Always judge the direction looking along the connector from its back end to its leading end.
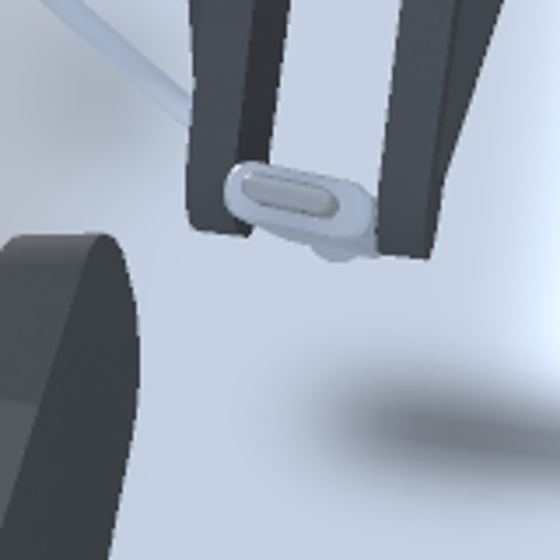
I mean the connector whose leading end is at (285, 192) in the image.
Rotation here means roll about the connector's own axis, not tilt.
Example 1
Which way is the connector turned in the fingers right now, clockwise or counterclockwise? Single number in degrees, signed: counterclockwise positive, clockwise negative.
4
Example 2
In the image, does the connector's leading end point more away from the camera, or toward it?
Toward
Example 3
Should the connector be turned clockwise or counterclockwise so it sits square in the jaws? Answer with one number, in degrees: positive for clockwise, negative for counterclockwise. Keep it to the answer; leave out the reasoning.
4
